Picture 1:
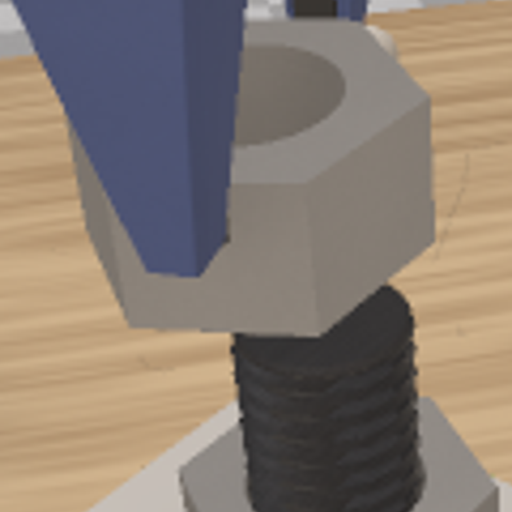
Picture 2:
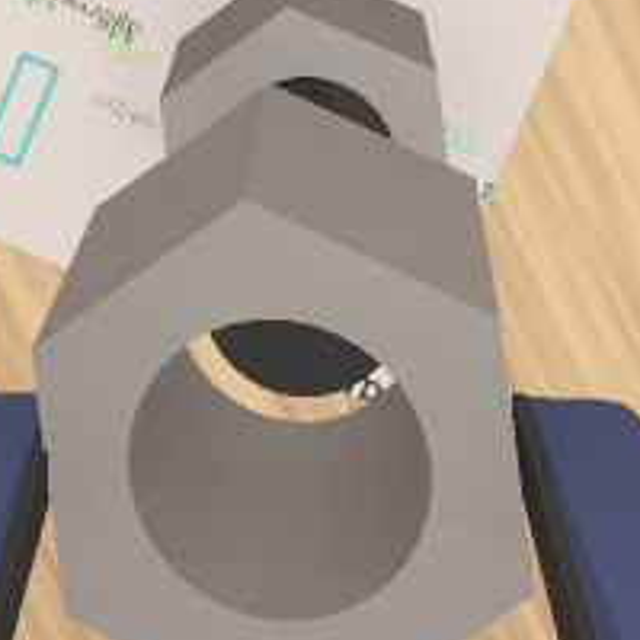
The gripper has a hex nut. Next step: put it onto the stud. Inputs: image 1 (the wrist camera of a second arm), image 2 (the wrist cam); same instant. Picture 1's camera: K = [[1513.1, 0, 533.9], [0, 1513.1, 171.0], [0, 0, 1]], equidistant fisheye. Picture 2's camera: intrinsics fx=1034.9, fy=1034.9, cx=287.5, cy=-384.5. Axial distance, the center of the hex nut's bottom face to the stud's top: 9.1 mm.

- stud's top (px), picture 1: [320, 315]
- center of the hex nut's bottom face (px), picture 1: [256, 238]
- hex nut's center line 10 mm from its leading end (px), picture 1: [246, 154]
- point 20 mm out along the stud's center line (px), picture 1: [308, 147]
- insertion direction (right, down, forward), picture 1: [-0.01, 0.87, 0.49]
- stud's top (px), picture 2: [303, 299]
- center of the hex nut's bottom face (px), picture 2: [296, 300]
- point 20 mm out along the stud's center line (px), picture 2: [299, 484]
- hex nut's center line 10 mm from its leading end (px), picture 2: [286, 391]
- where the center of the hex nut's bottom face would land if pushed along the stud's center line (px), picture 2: [298, 233]
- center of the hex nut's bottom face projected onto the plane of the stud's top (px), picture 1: [264, 311]

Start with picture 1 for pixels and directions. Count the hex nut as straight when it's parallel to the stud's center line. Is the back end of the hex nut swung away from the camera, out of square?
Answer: No

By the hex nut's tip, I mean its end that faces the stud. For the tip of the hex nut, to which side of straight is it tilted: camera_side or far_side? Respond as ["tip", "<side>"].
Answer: ["tip", "far_side"]

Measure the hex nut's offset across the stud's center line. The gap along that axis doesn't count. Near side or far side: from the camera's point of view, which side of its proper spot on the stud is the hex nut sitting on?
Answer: Far side

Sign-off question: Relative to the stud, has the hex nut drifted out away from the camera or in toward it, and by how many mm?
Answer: Out away from the camera, 1.7 mm

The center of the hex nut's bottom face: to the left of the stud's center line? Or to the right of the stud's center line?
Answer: left

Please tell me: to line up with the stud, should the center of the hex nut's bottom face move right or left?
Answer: right

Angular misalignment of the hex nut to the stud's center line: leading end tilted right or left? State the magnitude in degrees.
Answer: 1.0° right

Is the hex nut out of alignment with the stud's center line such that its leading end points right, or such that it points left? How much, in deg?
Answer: 1.0° right

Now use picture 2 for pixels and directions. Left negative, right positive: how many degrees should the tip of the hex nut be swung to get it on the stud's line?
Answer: -2.8°
